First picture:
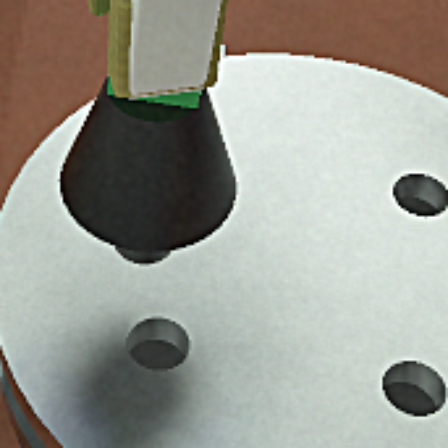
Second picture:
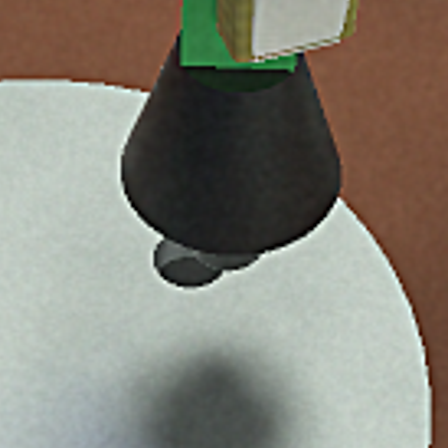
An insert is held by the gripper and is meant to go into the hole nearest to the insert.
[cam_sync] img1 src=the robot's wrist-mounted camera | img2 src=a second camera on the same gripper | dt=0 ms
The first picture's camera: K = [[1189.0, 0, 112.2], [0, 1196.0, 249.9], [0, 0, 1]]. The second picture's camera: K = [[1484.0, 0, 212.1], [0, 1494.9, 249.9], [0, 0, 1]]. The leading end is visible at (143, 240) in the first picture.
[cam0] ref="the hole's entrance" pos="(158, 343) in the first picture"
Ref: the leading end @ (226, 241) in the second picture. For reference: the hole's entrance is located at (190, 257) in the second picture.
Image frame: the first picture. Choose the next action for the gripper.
Move the insert 4.0 mm right and 9.3 mm toward the camera. Then slide it straight in.
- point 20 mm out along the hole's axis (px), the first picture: (166, 270)
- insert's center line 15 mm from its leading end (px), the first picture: (148, 178)
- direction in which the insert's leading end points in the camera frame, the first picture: [-0.03, 0.62, 0.79]
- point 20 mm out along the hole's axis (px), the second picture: (193, 162)
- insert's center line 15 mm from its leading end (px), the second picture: (231, 163)
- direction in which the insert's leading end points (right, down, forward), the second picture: [-0.03, 0.62, 0.79]
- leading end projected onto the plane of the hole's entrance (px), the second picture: (222, 310)
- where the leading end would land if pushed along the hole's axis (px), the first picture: (139, 296)
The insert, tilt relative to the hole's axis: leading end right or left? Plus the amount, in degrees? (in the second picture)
0 degrees
